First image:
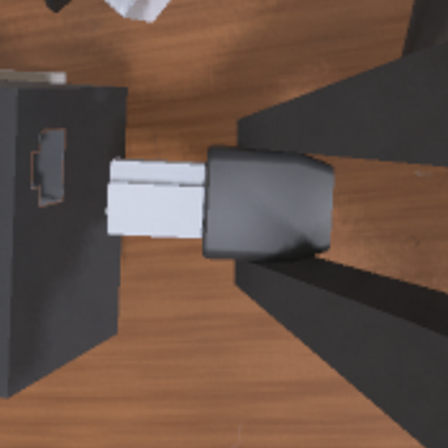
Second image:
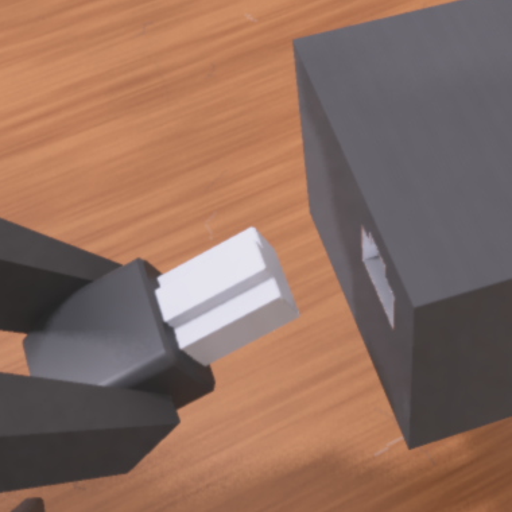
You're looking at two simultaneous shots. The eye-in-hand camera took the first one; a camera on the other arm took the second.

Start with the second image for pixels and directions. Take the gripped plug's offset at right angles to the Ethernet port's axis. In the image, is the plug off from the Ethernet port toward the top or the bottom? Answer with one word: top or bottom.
top
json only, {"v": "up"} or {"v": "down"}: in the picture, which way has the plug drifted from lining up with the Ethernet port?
{"v": "up"}
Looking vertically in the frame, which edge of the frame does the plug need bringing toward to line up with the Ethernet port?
The bottom edge
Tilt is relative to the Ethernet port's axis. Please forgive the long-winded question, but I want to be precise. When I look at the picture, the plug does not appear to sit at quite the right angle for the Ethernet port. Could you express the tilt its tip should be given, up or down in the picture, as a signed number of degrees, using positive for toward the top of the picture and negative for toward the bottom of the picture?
-12°
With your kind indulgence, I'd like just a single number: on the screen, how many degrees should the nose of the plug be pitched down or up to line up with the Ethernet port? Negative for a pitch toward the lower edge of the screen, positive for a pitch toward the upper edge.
-12°
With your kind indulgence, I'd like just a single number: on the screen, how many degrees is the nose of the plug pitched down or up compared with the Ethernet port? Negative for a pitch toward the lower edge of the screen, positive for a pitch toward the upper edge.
+12°
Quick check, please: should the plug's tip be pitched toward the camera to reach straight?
No
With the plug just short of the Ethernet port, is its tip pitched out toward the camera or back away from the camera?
Out toward the camera
